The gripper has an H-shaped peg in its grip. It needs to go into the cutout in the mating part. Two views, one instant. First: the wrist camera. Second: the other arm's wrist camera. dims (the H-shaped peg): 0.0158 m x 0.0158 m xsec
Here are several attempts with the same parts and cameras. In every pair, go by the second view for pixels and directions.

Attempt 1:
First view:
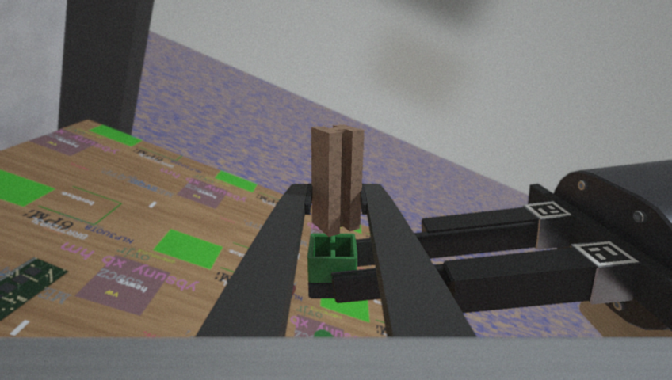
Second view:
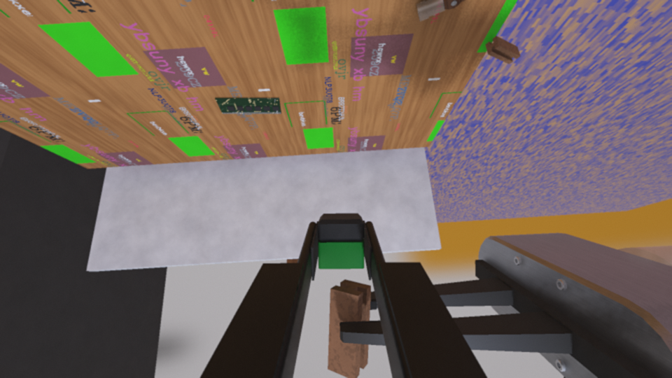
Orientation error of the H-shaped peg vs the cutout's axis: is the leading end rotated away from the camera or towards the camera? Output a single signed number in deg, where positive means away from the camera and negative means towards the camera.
0

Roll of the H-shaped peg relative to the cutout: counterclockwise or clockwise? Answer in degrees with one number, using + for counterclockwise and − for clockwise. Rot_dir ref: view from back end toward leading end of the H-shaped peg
29

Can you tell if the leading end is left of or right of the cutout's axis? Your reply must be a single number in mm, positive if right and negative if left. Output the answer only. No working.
5.0

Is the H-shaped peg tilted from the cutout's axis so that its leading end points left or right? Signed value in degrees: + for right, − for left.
3
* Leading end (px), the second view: (351, 287)

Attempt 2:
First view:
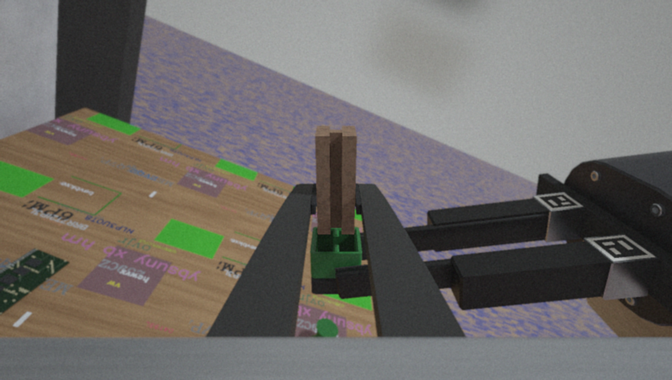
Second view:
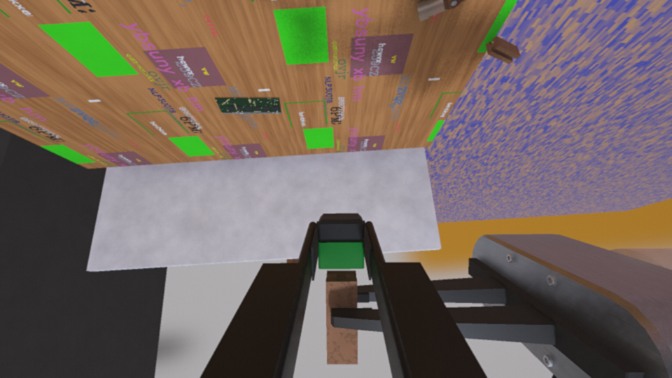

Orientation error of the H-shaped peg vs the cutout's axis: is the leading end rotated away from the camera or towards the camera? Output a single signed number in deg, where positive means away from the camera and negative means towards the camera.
0

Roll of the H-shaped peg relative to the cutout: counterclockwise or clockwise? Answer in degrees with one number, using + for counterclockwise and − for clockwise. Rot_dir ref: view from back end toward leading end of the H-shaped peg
0

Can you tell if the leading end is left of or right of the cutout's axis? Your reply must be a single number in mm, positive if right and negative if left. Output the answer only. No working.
0.0

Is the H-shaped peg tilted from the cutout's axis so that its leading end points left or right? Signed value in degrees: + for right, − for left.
0
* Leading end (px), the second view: (341, 275)
